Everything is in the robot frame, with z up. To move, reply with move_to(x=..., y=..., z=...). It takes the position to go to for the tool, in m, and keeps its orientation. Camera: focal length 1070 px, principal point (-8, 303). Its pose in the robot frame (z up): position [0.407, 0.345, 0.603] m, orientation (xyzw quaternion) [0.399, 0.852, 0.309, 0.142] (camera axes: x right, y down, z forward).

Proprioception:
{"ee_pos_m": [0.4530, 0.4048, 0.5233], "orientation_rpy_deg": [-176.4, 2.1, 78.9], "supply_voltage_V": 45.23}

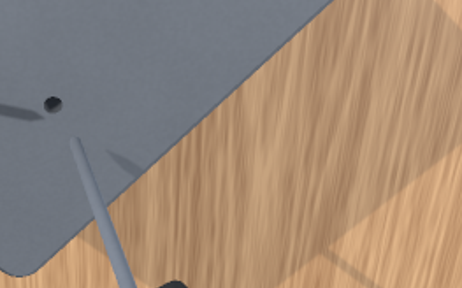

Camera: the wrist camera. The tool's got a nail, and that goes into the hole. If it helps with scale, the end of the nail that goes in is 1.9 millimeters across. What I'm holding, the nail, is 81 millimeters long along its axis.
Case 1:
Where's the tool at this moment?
[0.4530, 0.4048, 0.5233]
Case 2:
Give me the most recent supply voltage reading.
45.23 V
